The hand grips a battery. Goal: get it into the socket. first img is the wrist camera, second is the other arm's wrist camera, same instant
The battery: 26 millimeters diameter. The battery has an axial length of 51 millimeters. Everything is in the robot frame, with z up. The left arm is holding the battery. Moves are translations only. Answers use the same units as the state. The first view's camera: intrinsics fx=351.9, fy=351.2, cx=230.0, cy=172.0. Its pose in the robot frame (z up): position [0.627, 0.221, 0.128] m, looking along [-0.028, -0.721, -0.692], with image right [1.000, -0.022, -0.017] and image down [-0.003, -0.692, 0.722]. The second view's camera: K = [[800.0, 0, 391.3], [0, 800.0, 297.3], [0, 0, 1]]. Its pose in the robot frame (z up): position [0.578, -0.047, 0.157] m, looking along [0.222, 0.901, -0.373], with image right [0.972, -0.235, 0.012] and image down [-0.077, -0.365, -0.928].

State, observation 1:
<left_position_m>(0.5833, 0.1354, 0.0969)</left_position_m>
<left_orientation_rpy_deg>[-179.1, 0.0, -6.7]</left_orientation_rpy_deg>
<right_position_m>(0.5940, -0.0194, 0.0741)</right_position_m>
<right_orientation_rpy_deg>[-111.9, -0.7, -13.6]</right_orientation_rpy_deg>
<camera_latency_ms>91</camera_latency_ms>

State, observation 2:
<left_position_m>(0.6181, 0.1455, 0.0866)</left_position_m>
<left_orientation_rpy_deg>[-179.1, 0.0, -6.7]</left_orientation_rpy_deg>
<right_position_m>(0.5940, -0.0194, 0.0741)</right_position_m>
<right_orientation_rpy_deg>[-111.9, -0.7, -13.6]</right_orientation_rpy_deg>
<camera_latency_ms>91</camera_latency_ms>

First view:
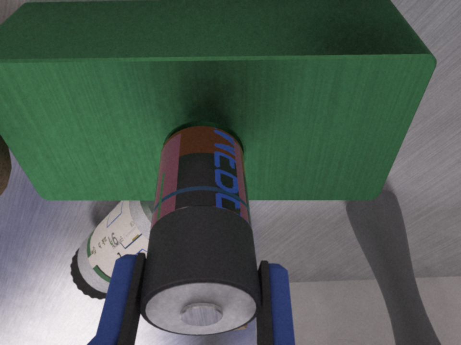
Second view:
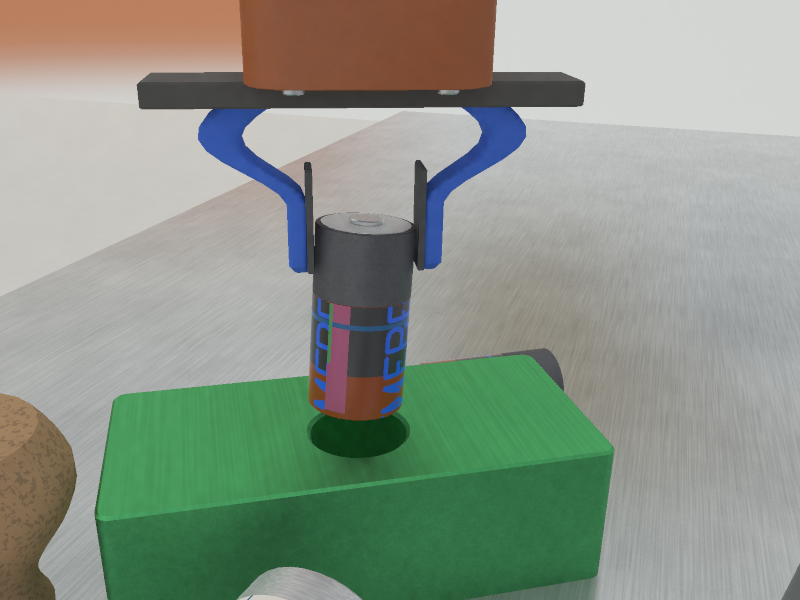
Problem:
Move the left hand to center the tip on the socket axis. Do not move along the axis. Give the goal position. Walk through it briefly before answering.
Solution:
Now at (0.6181, 0.1455, 0.0866)
Move by (0.0001, -0.0042, 0.0000)
x: 0.6181 + 0.0001 = 0.6182
y: 0.1455 - 0.0042 = 0.1413
z: 0.0866 + 0.0000 = 0.0866
Final answer: (0.6182, 0.1413, 0.0866)

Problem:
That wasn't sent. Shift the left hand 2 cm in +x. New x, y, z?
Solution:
(0.6381, 0.1455, 0.0866)

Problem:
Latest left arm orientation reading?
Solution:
[-179.1, 0.0, -6.7]
